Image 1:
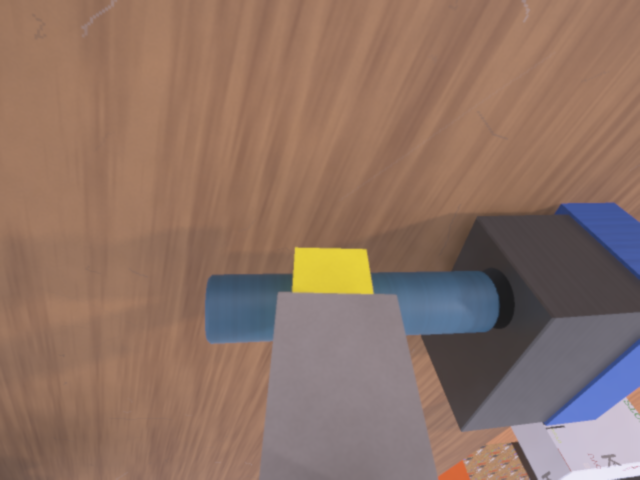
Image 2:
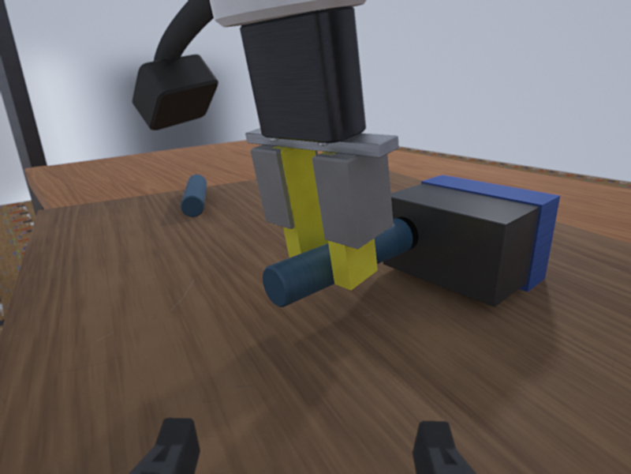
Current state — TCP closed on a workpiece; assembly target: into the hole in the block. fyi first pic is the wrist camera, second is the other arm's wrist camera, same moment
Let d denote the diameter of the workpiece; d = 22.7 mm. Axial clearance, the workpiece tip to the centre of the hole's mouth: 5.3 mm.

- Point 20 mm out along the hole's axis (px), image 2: (384, 241)
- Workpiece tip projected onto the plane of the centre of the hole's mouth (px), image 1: (494, 300)
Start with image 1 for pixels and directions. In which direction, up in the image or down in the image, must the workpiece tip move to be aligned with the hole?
Up
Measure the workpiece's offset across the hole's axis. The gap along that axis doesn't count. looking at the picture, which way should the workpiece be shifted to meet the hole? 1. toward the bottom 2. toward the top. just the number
2
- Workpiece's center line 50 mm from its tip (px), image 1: (353, 304)
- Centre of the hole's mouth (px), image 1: (493, 298)
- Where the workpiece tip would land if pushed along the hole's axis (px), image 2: (404, 232)
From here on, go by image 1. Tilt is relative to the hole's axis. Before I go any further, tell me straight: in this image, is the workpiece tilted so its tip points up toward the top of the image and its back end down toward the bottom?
No
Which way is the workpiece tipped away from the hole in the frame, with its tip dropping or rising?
dropping
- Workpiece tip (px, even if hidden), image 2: (399, 234)
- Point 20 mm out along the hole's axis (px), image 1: (444, 300)
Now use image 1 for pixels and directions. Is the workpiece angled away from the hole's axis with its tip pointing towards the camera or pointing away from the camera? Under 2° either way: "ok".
ok
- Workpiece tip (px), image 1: (481, 300)
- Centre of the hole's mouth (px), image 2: (404, 233)
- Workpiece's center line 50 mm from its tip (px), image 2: (344, 258)
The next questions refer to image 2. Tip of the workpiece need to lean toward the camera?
No
